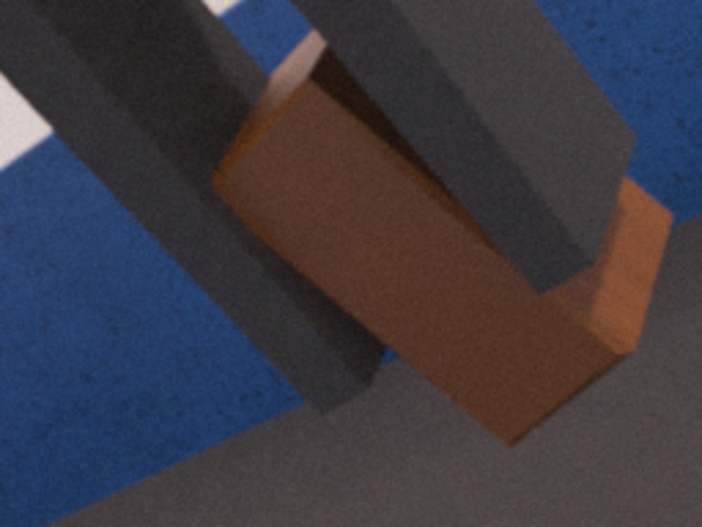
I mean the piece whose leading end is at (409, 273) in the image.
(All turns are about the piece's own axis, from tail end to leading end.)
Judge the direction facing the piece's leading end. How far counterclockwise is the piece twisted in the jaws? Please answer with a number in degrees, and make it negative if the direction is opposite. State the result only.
11
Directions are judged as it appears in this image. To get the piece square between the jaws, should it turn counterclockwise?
no
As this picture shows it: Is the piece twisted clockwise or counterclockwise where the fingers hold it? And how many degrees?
11 degrees counterclockwise
